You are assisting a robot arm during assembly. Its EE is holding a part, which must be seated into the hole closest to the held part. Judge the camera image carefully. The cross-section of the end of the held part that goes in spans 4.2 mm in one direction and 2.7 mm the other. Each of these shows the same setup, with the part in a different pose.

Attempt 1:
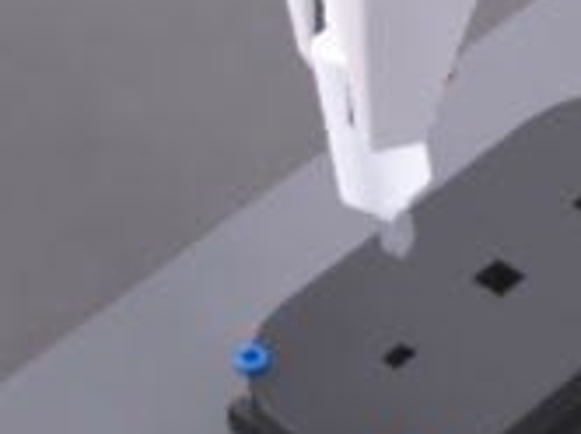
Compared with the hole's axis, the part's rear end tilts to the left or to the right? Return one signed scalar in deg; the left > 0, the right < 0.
6

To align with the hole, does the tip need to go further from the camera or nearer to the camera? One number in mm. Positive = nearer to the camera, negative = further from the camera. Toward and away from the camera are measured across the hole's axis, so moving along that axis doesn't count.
0.5

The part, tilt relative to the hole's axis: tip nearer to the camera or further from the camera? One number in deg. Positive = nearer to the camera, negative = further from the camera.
6
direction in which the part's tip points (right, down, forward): [0.12, 0.79, 0.60]
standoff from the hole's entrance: 17.5 mm

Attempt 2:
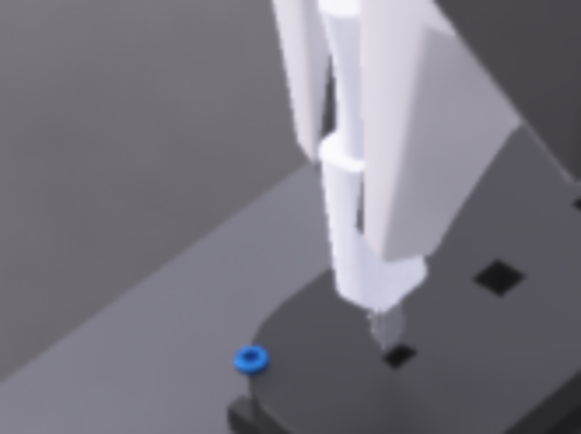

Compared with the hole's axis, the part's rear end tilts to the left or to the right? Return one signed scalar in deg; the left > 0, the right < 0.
2

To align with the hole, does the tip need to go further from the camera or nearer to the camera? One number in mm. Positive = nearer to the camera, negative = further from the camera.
-1.2

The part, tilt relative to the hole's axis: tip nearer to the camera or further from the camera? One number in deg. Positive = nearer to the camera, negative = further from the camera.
2
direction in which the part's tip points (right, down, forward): [0.04, 0.76, 0.65]
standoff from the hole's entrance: 3.5 mm

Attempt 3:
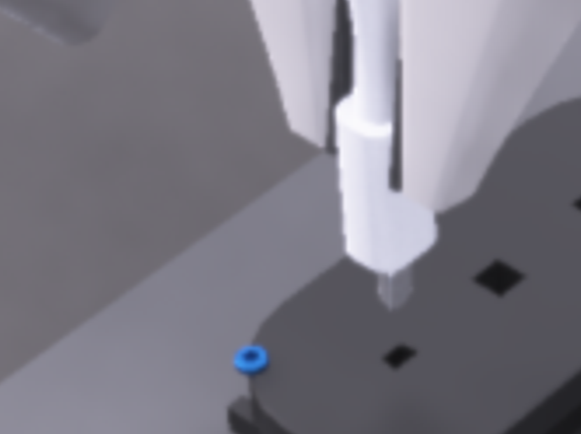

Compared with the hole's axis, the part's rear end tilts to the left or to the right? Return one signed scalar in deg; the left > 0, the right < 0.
0

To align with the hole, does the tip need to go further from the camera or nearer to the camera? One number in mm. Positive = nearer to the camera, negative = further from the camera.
0.0

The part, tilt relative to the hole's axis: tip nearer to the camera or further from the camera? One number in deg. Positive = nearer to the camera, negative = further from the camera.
0
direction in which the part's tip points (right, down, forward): [0.01, 0.74, 0.68]
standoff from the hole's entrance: 9.2 mm

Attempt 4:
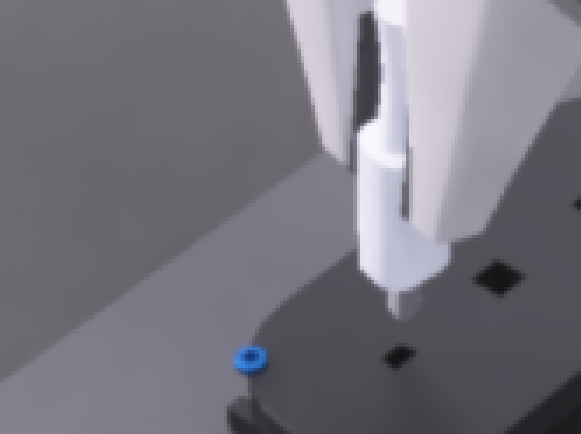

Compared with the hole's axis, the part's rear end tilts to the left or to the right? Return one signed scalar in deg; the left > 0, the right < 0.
-3

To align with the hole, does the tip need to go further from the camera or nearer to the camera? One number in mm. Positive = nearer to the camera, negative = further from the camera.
2.7

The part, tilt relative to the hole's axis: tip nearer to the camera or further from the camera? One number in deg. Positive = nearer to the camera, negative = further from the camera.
-5
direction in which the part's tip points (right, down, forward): [-0.05, 0.68, 0.73]
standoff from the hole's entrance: 4.5 mm
